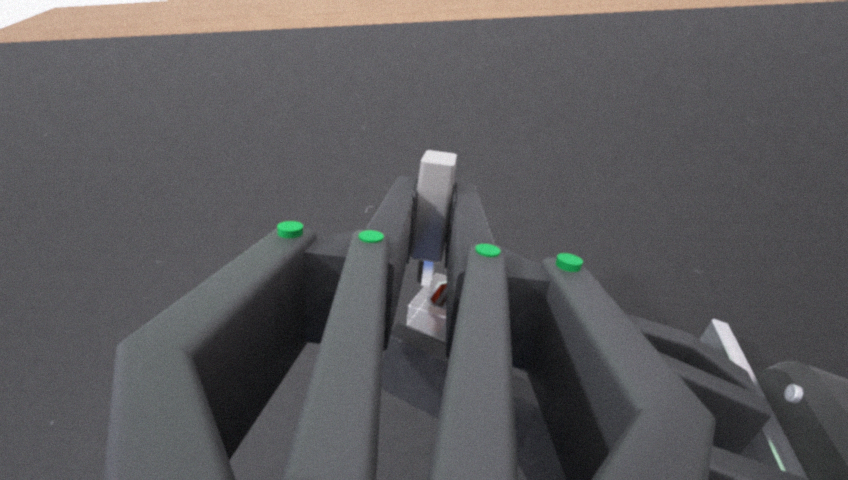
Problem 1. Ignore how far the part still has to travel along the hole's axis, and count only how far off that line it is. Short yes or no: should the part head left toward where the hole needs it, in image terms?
No
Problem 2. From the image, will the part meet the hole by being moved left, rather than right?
No
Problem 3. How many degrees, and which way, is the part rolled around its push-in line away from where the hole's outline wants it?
14° counterclockwise.
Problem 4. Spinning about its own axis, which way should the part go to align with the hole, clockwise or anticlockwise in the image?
It should go clockwise.
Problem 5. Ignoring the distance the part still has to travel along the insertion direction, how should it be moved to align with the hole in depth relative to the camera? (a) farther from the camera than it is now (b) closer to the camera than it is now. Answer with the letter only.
b
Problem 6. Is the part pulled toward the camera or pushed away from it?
pushed
